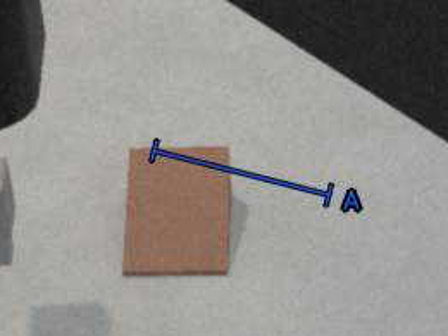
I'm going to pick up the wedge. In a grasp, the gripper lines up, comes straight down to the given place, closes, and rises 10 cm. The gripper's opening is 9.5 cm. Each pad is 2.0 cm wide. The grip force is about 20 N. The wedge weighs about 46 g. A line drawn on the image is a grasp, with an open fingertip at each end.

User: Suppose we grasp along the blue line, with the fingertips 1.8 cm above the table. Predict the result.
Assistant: It slips out as the fingers close.
